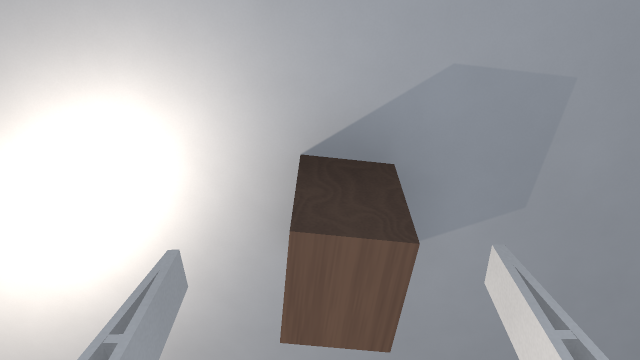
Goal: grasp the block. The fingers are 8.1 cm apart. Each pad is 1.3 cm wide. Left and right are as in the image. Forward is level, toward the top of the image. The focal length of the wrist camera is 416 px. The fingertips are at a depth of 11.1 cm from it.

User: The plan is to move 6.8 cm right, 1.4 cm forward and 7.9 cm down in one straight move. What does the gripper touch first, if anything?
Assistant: Nothing

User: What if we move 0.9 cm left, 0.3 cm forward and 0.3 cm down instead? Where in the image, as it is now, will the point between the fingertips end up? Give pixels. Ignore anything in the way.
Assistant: [300, 250]

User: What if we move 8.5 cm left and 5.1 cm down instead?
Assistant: [108, 176]
